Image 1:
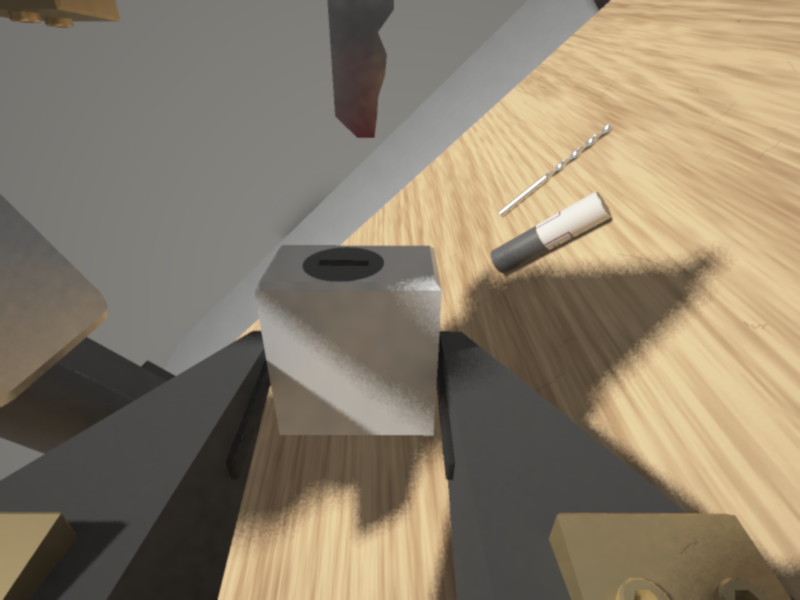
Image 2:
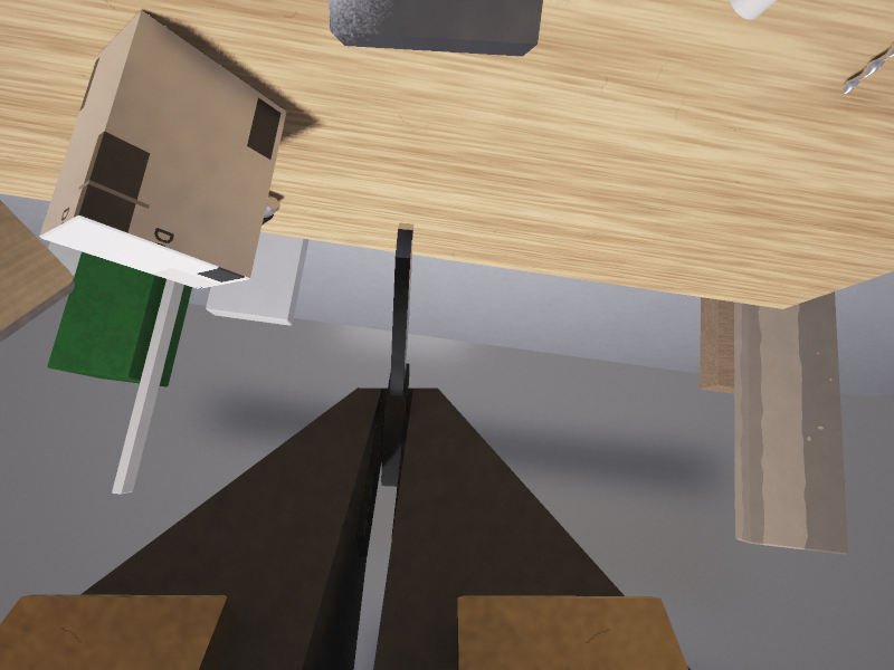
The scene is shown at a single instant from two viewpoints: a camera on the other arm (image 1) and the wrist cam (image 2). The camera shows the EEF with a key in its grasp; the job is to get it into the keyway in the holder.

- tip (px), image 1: [366, 136]
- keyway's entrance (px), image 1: [343, 263]
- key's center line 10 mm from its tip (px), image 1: [363, 61]
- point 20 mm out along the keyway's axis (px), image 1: [336, 149]
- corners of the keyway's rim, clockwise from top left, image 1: [319, 260], [369, 260], [368, 266], [317, 265]
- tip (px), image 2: [406, 226]
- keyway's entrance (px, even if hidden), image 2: [429, 47]
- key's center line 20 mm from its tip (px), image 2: [400, 344]
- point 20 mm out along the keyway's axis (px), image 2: [424, 221]
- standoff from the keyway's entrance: 22.4 mm
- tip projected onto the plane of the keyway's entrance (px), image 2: [407, 45]
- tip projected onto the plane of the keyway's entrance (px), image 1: [370, 269]
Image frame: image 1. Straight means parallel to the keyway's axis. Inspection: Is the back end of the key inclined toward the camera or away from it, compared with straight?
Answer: The back end is inclined 2° toward the camera.
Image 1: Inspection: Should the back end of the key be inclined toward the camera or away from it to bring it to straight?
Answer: The back end should be inclined 2° away from the camera.
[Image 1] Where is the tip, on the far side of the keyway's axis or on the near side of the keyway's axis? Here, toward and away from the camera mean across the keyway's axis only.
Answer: near side
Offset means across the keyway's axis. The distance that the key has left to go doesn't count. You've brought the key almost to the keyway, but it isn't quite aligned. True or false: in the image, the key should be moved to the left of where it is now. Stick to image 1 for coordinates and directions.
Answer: True
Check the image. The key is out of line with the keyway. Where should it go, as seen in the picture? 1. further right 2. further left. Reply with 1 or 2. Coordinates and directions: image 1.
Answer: 2
